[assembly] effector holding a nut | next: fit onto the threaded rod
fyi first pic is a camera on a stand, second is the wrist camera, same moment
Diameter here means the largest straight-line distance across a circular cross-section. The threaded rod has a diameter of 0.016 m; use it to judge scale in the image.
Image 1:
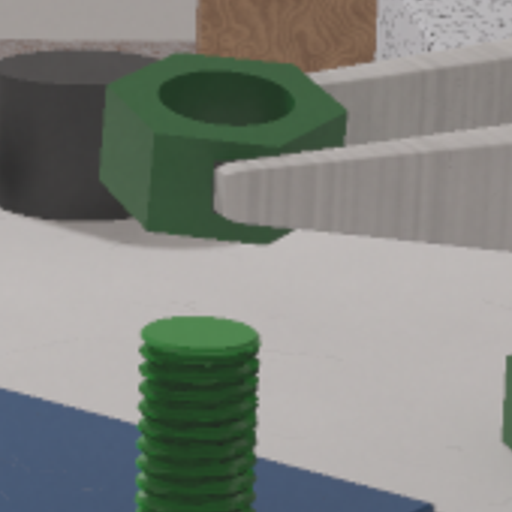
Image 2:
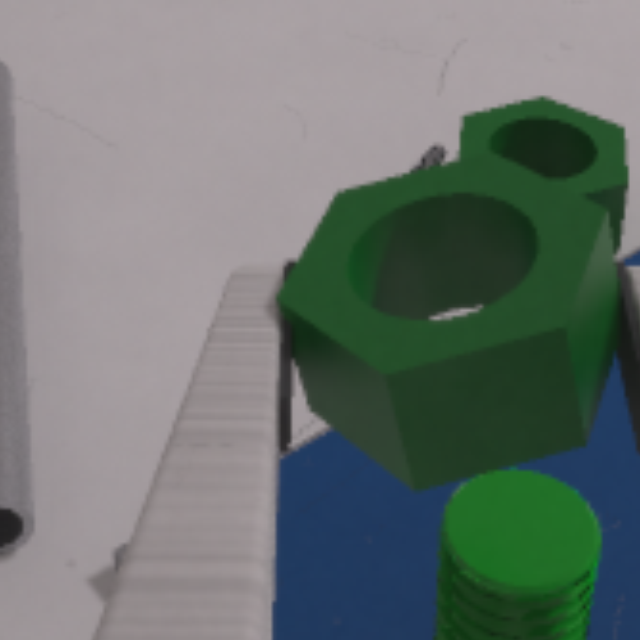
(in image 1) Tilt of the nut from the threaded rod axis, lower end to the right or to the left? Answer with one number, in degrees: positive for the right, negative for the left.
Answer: -3.4
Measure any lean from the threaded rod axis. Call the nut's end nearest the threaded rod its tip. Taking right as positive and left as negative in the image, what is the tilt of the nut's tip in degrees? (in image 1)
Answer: -3.4°
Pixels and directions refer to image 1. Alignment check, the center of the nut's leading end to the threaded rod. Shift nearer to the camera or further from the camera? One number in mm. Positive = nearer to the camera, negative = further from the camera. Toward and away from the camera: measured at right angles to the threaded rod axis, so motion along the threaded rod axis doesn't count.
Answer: -6
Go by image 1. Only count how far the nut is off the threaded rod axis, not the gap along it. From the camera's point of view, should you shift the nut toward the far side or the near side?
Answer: The far side
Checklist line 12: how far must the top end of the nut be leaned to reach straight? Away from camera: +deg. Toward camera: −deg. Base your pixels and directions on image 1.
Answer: 12.0°
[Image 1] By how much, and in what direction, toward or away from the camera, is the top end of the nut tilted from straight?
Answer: 12.0° toward the camera
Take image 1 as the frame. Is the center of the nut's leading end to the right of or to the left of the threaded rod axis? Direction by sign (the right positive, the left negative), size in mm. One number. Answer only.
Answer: +2
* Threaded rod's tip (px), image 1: (200, 331)
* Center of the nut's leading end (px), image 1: (216, 195)
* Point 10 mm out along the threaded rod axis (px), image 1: (202, 257)
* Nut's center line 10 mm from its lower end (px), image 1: (223, 123)
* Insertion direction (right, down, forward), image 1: [0.03, 0.97, 0.24]
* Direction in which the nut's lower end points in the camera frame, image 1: [0.01, 0.90, 0.44]
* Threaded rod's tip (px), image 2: (520, 525)
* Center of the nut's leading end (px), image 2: (468, 369)
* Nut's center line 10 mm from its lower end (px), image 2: (449, 285)
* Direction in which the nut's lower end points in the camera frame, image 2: [0.21, 0.83, 0.52]
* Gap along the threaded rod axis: 20 mm
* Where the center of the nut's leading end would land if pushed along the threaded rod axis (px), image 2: (457, 523)
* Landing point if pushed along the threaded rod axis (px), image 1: (211, 345)
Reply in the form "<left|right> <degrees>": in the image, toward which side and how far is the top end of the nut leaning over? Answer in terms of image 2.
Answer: left 12.3
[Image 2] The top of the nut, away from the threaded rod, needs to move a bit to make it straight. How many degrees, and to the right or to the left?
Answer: 12.3° to the right
